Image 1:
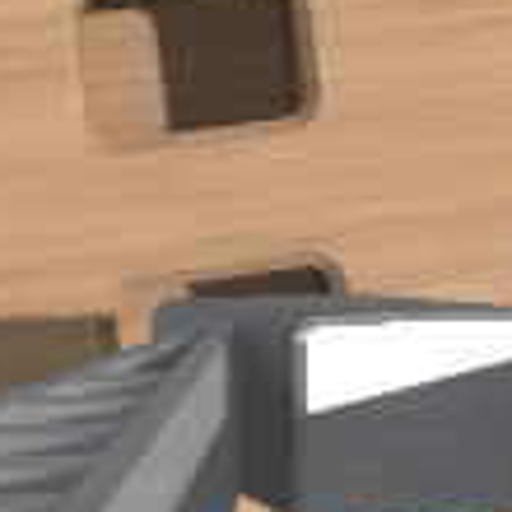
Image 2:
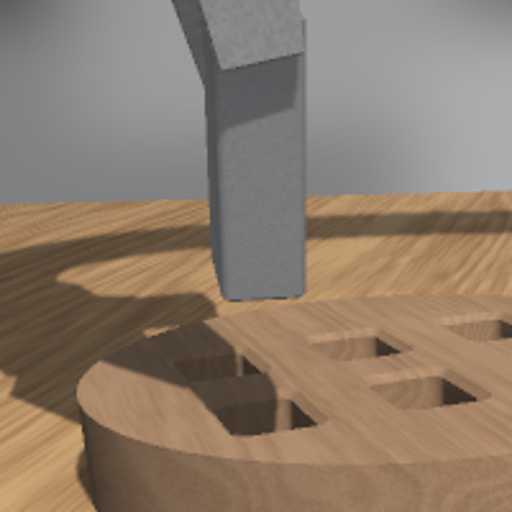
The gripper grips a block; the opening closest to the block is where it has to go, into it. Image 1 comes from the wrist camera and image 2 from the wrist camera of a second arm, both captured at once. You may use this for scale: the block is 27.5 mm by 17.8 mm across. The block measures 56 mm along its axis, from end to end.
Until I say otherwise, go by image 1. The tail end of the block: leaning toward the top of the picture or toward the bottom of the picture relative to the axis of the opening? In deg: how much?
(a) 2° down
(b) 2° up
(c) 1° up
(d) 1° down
b
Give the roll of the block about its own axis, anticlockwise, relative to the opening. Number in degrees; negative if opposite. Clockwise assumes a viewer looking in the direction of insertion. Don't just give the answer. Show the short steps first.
Across its tip, its midline runs from x=267, y=303 to x=268, y=443
Matched to the opening, that would run from x=258, y=304 to x=277, y=442
So it's rolled about 8° clockwise
So: -8
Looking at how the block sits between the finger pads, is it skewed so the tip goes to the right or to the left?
left
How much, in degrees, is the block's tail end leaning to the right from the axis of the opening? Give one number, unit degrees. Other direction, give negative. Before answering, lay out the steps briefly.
Tip at x=268, y=373
50 mm back along its center line: x=425, y=411
If it were straight, that would be at x=314, y=437
The difference has a component of 112.6 px to the right
At about 11.29 px/mm, that's 112.6 / 11.29 = 10.0 mm
Its tail end leans asin(10.0 / 50) = 12° that way, so its tip points to the left
So: 12
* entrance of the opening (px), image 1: x=231, y=352
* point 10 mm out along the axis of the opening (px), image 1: x=235, y=360
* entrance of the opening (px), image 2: x=264, y=410
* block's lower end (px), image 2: x=257, y=277
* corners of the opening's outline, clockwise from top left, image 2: x=208, y=400, x=287, y=389, x=323, y=422, x=237, y=435
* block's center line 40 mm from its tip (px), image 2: x=253, y=90
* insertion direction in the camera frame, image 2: [0.06, 0.93, 0.36]
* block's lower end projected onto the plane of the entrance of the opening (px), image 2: x=268, y=413
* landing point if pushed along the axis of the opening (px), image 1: x=249, y=347
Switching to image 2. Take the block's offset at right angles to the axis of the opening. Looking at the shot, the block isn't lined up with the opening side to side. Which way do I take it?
Left
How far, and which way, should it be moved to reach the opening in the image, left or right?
0.9 mm left
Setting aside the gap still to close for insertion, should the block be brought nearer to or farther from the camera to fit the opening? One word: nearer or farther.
farther
